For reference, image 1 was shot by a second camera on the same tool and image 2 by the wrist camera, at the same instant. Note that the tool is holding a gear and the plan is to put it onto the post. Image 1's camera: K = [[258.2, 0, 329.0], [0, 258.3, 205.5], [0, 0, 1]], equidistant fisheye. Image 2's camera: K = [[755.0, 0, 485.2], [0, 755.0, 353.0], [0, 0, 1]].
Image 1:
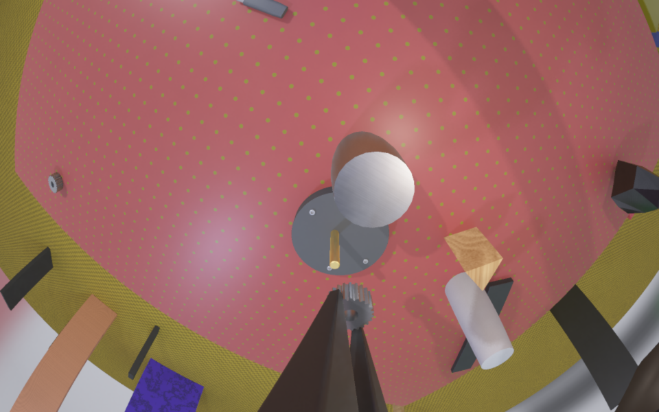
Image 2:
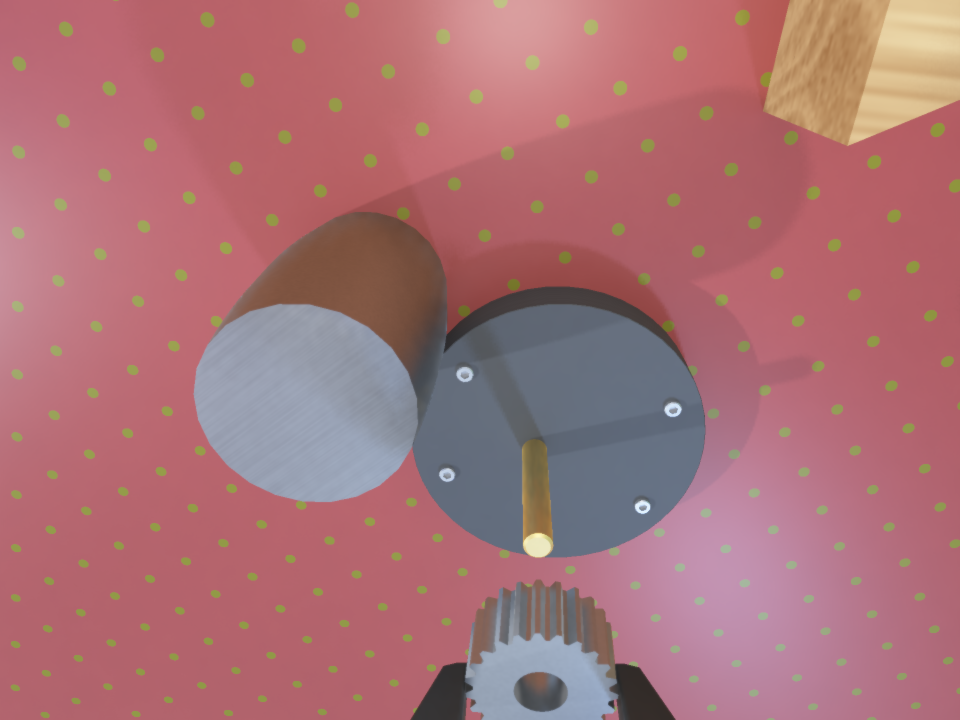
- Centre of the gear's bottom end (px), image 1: [349, 299]
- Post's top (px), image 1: [334, 265]
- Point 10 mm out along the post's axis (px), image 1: [334, 275]
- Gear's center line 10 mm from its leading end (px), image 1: [349, 312]
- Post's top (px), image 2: [538, 547]
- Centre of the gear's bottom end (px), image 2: [541, 635]
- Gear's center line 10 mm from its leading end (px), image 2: [540, 682]
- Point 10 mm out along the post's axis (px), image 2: [539, 579]
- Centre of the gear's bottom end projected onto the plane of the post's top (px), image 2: [536, 514]
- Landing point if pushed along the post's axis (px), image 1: [346, 260]
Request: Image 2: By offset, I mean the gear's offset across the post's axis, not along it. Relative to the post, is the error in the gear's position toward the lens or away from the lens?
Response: Toward the lens
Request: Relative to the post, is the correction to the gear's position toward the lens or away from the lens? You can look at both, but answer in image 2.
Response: Away from the lens
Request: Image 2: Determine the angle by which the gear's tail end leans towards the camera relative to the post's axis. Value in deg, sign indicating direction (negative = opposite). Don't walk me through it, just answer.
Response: 1
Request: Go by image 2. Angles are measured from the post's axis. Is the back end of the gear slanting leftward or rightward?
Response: It slants leftward.
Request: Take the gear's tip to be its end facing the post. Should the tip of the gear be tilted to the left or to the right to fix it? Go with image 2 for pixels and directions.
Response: The tip should be tilted to the left.
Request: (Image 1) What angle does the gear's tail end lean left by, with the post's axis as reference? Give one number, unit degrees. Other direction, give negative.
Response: 0
